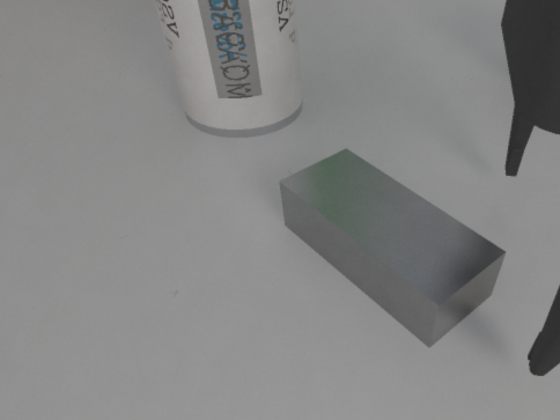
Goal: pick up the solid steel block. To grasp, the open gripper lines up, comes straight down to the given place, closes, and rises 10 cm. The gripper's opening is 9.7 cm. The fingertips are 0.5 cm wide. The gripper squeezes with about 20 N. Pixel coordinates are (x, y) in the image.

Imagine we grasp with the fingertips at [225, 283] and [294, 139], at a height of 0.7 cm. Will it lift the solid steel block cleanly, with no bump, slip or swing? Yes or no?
No
